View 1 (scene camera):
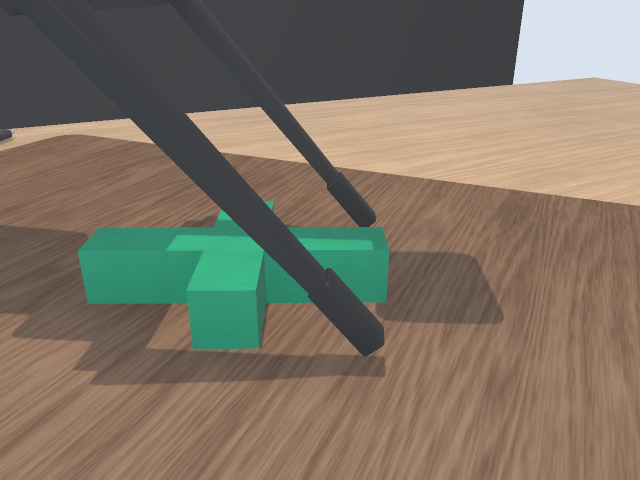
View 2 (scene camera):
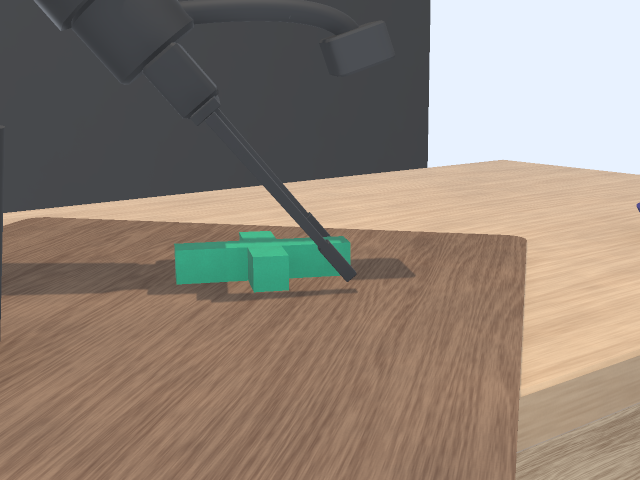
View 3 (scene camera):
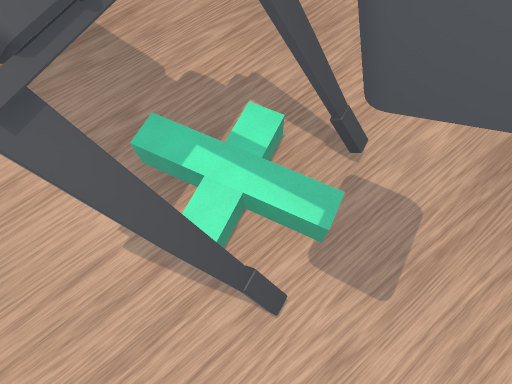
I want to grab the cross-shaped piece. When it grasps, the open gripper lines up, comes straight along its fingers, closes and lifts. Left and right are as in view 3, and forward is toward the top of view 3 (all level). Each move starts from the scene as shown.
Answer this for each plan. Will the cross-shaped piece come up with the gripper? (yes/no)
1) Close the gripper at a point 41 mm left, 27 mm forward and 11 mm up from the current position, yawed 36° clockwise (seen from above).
no
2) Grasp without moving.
yes
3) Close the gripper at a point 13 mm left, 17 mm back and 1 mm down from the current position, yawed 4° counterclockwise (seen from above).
yes
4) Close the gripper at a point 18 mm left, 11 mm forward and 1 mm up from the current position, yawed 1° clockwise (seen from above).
yes
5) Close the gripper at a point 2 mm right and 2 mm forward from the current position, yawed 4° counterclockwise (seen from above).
yes
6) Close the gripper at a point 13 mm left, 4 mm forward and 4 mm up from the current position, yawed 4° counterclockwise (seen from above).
yes
